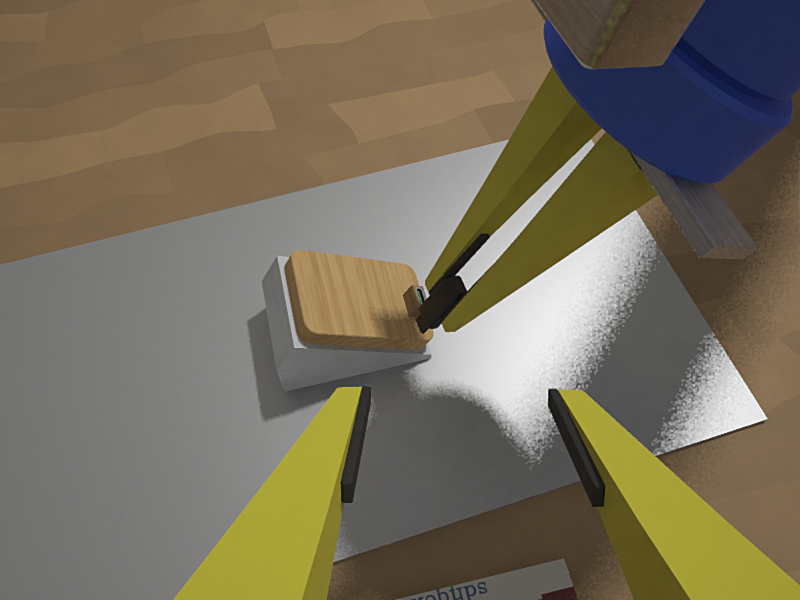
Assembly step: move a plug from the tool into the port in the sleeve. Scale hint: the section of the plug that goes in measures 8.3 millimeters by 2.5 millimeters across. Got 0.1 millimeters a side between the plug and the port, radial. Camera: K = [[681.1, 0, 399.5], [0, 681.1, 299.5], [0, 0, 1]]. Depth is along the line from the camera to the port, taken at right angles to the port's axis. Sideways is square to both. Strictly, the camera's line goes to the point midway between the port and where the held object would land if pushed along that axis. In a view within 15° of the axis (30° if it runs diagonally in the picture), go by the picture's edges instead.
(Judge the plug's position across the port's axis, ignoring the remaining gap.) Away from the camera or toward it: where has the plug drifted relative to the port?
Toward it
